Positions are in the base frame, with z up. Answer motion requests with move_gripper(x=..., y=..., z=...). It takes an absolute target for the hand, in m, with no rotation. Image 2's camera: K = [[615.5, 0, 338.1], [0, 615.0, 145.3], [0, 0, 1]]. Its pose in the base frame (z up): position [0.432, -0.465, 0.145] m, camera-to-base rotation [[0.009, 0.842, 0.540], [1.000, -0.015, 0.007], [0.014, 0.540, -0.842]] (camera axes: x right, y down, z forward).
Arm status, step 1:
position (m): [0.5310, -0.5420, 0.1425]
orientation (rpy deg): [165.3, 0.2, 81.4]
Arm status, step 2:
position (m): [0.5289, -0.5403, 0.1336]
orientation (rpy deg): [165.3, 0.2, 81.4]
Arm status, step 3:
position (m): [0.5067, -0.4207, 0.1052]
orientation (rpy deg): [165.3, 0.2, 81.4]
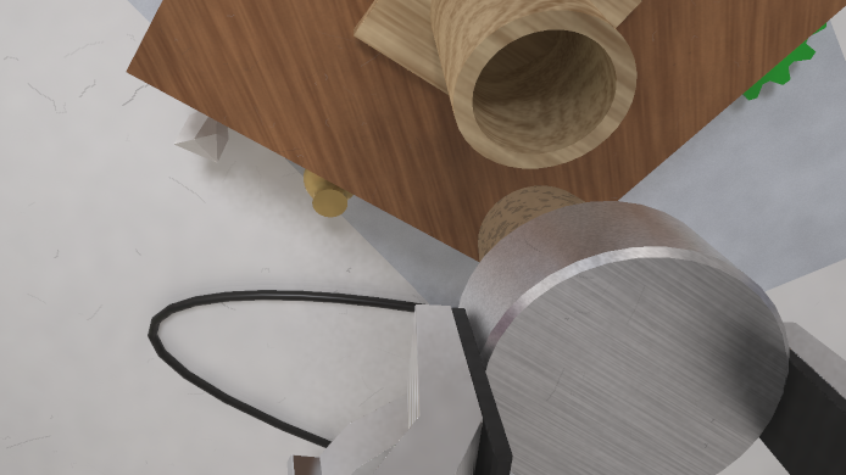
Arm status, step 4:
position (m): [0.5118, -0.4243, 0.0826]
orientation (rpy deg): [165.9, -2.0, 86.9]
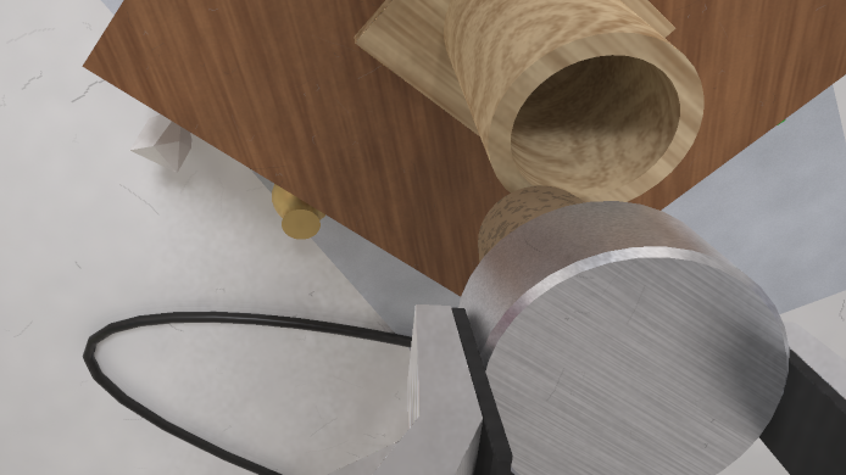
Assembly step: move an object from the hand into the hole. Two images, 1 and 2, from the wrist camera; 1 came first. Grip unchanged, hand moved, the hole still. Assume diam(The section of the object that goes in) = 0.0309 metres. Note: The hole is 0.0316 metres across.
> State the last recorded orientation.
[165.9, -2.0, 86.9]
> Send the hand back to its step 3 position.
move_gripper(x=0.5067, y=-0.4207, z=0.1052)
